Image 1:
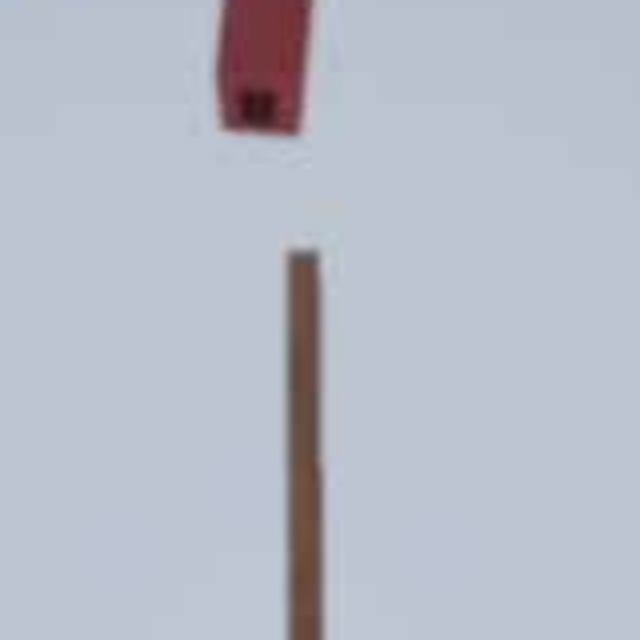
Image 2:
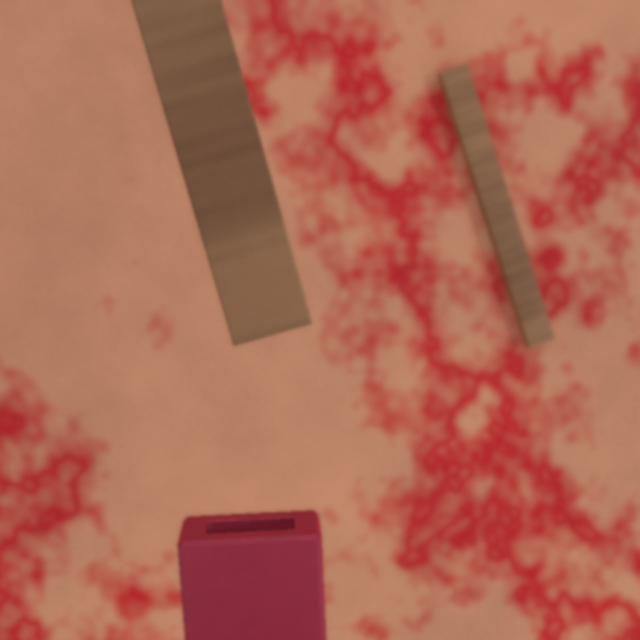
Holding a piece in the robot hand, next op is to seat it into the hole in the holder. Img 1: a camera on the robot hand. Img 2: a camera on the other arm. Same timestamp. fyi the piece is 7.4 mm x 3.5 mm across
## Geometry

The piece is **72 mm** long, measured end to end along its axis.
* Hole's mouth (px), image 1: [258, 108]
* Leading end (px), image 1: [303, 271]
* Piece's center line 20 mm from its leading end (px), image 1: [304, 437]
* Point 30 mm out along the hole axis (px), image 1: [229, 383]
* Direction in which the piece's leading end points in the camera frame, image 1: [0.00, -0.93, 0.37]
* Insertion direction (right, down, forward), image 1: [0.10, -0.99, 0.14]
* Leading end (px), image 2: [273, 334]
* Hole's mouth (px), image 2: [250, 524]
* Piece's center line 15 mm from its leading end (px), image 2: [225, 169]
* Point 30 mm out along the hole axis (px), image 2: [228, 178]
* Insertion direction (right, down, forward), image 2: [0.04, 0.95, 0.30]
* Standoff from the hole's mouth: 16.1 mm
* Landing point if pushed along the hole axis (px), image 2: [282, 504]
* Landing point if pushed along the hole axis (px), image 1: [317, 127]
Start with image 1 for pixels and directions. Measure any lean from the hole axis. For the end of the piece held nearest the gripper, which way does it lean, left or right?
right
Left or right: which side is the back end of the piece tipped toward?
Right
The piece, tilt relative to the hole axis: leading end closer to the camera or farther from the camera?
Farther
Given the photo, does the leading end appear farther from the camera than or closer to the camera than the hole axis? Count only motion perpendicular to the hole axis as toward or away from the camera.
Farther
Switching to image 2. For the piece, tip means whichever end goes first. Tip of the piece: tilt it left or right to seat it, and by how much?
Left by 13°
